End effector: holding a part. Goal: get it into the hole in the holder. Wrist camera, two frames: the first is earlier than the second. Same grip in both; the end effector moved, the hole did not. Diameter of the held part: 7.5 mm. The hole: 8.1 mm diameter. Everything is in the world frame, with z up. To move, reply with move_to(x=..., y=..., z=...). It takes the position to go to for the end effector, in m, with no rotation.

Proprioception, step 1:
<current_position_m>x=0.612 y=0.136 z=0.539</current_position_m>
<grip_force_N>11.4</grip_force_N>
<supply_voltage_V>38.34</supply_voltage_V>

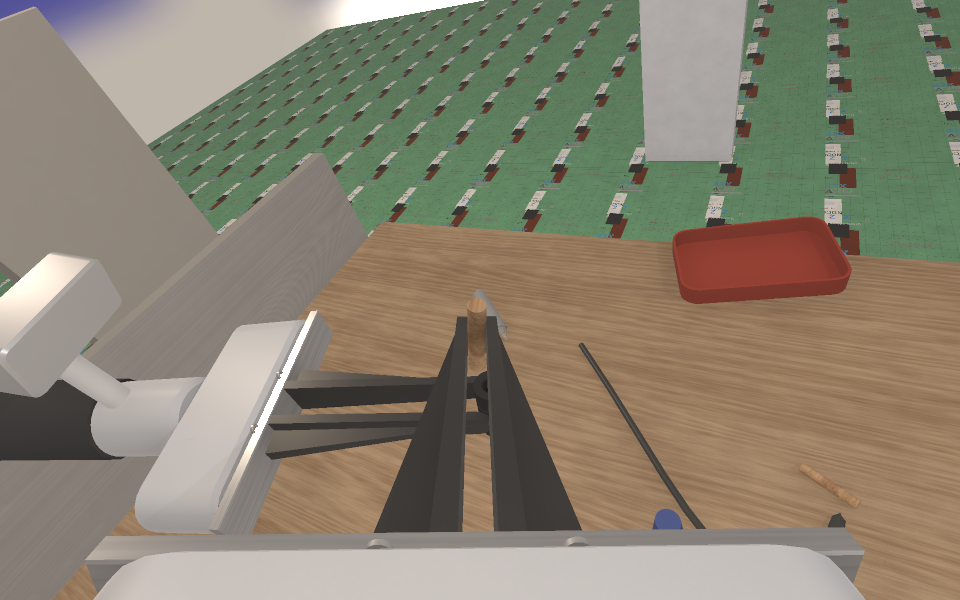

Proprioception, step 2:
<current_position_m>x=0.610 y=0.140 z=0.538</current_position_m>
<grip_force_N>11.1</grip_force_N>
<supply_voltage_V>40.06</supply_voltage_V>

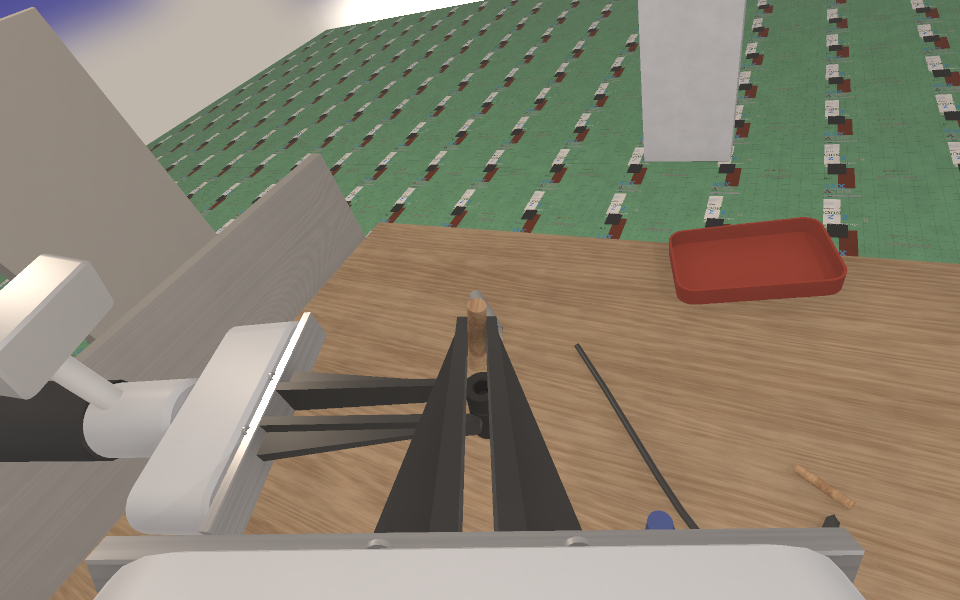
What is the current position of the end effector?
x=0.610 y=0.140 z=0.538
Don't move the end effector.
move_to(x=0.610, y=0.140, z=0.538)
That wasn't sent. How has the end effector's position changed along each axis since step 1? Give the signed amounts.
x=-0.002 y=0.004 z=-0.001
